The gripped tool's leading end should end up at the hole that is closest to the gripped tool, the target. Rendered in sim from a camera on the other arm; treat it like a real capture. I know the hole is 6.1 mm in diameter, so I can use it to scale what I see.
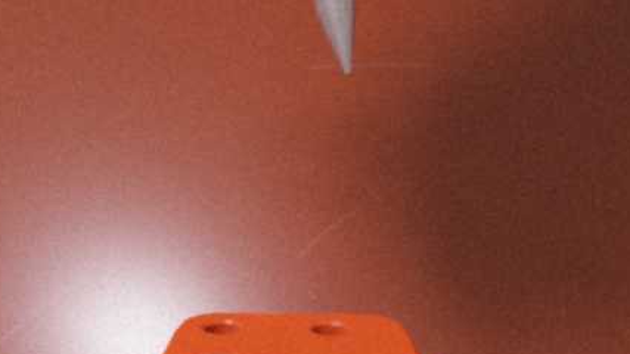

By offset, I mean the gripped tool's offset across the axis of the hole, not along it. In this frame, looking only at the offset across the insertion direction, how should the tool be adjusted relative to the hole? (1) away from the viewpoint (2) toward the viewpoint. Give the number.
2
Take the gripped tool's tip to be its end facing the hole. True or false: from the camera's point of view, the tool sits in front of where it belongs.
False
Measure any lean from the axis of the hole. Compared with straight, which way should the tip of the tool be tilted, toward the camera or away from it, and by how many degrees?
Away from the camera, 17°
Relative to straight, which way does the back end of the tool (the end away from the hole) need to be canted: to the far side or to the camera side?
Camera side
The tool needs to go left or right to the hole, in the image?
Left
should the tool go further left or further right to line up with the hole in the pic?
further left
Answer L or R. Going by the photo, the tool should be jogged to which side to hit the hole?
L
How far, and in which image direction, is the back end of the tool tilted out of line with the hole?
14° to the left
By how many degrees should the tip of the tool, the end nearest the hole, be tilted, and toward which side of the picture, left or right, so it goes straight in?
14° to the left
